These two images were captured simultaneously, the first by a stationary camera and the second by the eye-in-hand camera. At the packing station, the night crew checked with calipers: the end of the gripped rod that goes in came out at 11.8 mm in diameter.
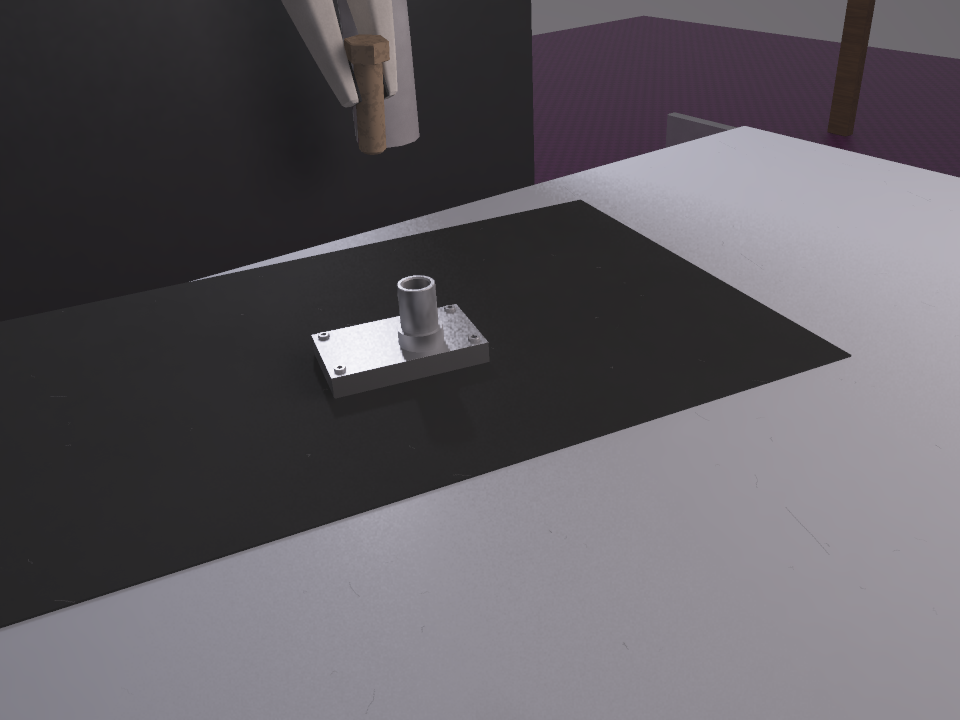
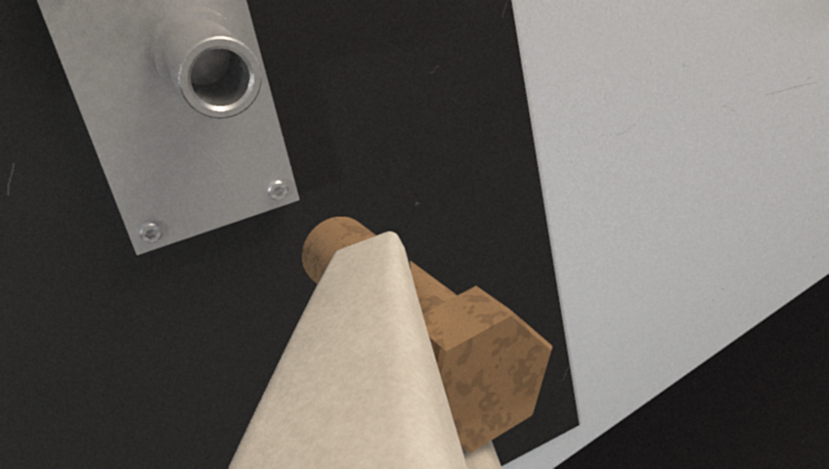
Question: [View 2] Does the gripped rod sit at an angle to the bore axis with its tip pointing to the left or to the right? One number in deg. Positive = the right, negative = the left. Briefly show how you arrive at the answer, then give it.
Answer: Tip at (332, 248)
30 mm back along its center line: (421, 324)
If it were straight, that would be at (405, 339)
The difference has a component of 17.7 px to the right
At about 7.12 px/mm, that's 17.7 / 7.12 = 2.5 mm
Its rear end leans asin(2.5 / 30) = 5° that way, so its tip points to the left
Answer: -5
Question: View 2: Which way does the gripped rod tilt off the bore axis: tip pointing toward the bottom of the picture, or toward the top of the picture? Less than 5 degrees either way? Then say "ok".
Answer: ok
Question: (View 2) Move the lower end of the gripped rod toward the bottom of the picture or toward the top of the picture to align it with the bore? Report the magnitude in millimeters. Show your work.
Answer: Tip at (332, 248), bore at (221, 78)
Gap along the axis ≈ 66.2 mm
Pushed straight in, it lands at (241, 133)
Its miss has a component of 56.9 px toward the bottom of the picture
Scale that way ≈ 4.3 px/mm
Offset = 56.9 / 4.3 = 13.2 mm
Answer: 13.2 mm up
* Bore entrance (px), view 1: (415, 283)
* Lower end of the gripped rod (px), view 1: (372, 151)
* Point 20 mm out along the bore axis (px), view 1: (411, 244)
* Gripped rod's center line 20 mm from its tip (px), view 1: (370, 105)
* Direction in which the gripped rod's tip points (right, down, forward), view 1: [-0.02, 0.82, 0.57]
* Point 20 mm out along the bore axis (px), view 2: (241, 100)
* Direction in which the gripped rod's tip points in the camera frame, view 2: [-0.48, -0.32, 0.82]
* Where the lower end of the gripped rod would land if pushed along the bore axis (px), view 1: (388, 289)
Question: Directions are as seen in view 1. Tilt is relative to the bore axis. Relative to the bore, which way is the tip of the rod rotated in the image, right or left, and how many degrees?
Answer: Left, 3 degrees
